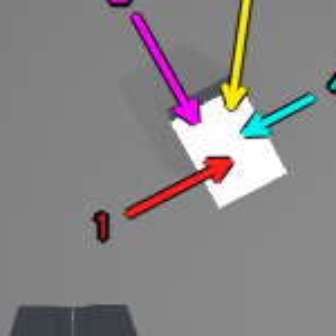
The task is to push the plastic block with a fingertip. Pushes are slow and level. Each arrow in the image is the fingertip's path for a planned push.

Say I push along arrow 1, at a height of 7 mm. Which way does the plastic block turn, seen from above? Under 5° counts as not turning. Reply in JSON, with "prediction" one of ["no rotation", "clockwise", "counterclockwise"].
{"prediction": "counterclockwise"}
